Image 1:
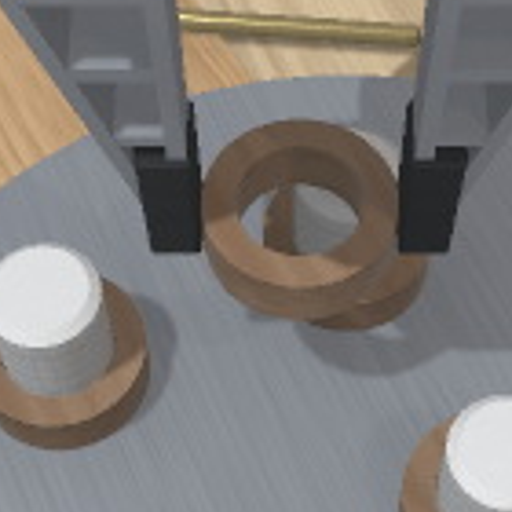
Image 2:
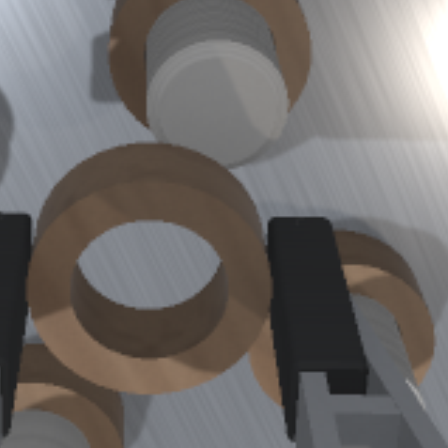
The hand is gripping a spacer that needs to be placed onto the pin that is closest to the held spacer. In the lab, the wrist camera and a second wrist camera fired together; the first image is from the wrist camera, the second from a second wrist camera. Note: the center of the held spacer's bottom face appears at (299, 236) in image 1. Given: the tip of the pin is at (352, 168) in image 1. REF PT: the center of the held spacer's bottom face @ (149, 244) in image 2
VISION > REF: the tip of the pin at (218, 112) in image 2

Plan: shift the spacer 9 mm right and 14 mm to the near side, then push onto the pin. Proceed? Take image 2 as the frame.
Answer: Yes. It's already straight, so go ahead.
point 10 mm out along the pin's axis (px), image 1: (354, 129)
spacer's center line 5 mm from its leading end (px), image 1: (299, 218)
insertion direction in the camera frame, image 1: [0.00, 0.48, 0.88]
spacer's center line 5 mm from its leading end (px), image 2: (149, 268)
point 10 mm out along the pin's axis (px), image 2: (223, 151)
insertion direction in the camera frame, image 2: [0.00, -0.30, 0.95]
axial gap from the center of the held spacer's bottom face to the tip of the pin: 5 mm
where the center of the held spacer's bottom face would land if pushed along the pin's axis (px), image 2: (148, 222)
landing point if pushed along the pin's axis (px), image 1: (299, 254)
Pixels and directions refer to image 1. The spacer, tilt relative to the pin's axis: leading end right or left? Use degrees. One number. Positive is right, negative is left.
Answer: 0.0
